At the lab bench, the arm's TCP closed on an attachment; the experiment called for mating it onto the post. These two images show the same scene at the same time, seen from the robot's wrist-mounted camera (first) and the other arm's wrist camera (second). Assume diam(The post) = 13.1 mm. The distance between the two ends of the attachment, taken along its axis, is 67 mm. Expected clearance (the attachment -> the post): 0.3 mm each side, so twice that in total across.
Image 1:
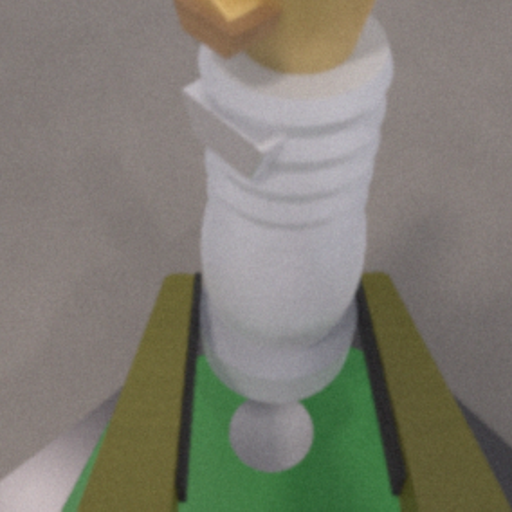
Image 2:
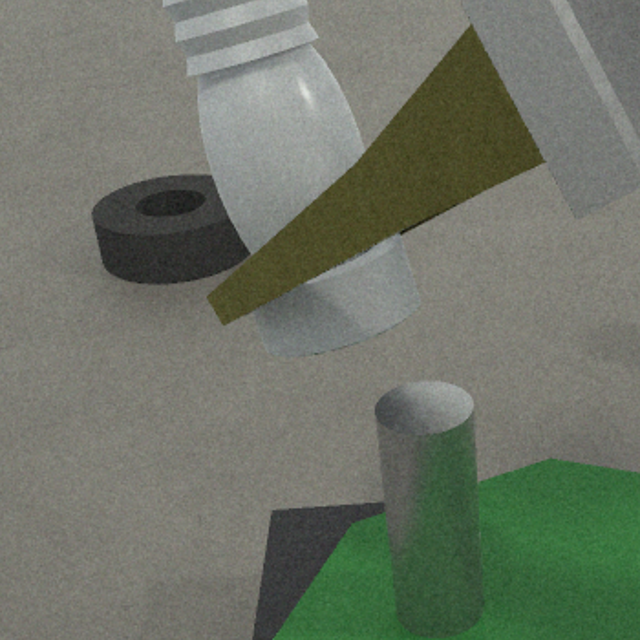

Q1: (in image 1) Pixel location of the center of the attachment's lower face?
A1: (276, 336)
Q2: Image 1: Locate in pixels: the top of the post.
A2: (271, 432)
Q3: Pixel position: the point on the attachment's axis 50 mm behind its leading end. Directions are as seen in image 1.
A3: (294, 86)
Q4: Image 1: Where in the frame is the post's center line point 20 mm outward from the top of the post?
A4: (278, 429)
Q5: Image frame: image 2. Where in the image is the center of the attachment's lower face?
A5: (343, 323)
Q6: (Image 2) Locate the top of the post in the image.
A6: (424, 406)
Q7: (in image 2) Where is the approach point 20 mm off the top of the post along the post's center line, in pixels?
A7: (413, 271)
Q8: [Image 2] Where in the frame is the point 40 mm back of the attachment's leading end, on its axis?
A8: (244, 29)
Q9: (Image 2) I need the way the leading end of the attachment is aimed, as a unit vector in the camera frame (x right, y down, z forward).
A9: [0.26, 0.90, 0.35]
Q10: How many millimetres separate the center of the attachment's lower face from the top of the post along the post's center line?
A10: 7.7 mm
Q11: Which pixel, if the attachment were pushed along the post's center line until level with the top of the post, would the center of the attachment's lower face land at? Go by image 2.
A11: (349, 372)
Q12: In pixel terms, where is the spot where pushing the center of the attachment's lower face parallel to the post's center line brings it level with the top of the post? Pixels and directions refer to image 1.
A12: (273, 344)
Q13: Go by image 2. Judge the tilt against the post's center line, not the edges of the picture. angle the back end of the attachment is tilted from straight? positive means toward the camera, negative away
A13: -12°
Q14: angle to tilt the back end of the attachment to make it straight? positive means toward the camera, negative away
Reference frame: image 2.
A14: +12°
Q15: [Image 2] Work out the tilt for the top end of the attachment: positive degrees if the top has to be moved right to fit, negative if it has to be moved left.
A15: +12°
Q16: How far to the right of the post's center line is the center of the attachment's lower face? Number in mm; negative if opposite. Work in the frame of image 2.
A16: -9.7
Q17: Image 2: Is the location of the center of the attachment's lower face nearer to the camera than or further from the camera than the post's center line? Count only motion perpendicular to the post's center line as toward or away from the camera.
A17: further
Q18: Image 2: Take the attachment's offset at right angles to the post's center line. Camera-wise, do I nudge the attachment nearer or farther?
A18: nearer
